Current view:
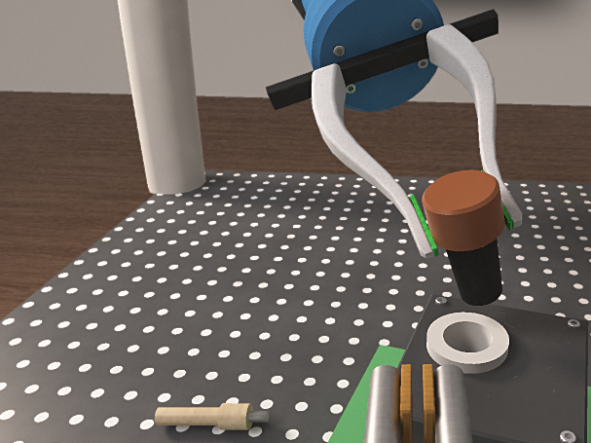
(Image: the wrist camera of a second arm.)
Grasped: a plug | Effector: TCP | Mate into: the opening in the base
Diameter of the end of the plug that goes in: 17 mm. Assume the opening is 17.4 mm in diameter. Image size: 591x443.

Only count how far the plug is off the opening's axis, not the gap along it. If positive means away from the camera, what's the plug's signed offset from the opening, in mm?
+9.7 mm

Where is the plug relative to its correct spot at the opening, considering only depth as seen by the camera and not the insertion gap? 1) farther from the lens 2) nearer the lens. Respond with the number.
1

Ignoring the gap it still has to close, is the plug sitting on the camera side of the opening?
No

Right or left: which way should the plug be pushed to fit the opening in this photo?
It should be pushed to the left.

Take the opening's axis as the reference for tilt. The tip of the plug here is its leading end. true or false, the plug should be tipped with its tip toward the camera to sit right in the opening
true

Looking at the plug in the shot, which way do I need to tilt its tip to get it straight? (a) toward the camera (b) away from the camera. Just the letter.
a

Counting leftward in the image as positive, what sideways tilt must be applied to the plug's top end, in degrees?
-13.0°
